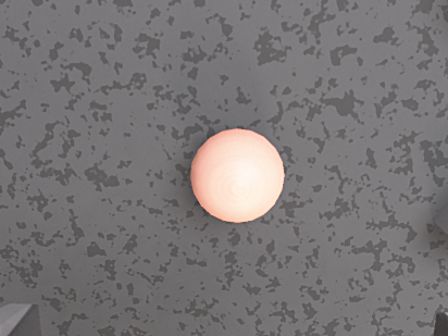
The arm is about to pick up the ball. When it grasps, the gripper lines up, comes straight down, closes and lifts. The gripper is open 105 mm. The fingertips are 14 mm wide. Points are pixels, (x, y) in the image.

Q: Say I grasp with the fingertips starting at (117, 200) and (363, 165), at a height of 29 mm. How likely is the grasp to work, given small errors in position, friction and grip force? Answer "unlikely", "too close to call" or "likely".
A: too close to call
